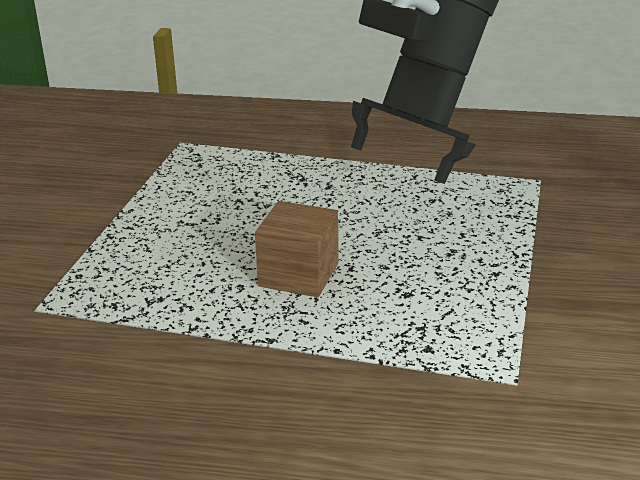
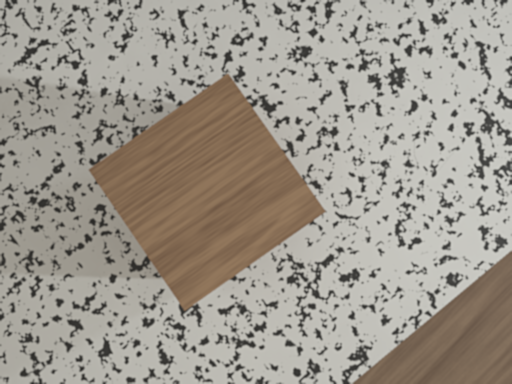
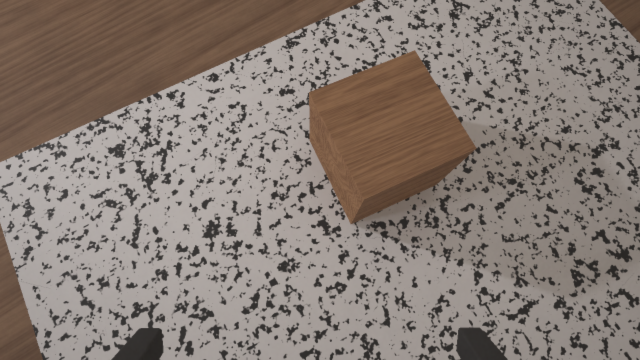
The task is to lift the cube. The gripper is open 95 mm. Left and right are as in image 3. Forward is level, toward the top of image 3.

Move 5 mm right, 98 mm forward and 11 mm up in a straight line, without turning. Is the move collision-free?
Yes.
